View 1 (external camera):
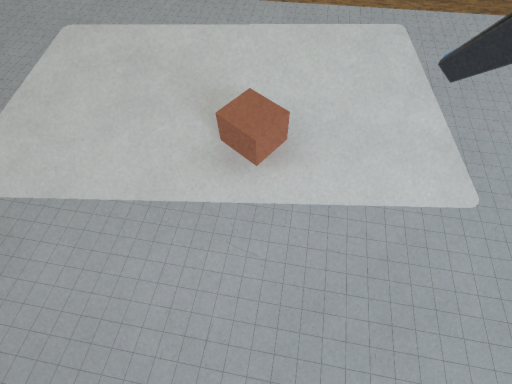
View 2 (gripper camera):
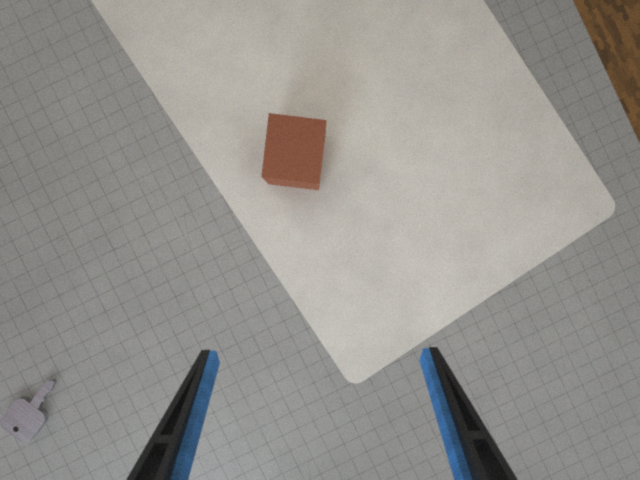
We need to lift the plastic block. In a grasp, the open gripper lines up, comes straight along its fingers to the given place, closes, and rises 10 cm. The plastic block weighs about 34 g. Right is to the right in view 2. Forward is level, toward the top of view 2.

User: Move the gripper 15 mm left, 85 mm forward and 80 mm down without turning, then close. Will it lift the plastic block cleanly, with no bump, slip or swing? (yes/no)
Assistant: no
